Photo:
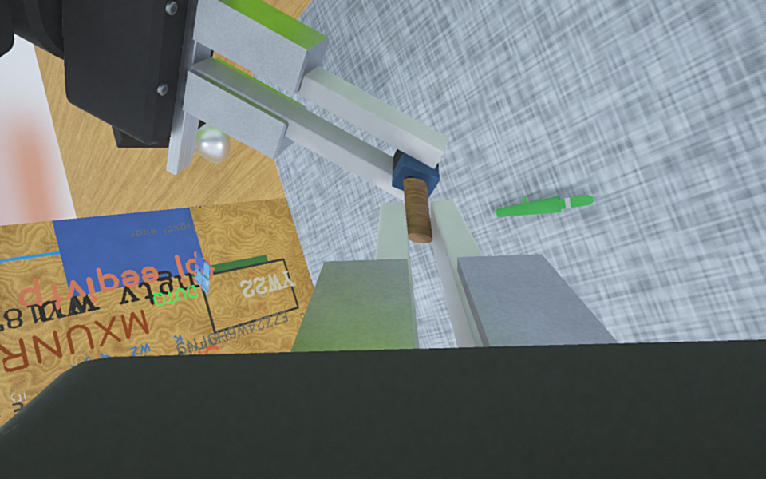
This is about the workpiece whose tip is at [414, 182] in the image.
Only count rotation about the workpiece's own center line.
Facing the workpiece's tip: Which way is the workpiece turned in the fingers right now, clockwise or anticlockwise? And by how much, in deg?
17 degrees anticlockwise
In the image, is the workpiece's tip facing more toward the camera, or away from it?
away
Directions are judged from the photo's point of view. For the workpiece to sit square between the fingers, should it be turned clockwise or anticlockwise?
anticlockwise
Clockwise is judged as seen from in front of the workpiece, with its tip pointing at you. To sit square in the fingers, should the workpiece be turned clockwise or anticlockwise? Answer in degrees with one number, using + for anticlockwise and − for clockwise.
-17
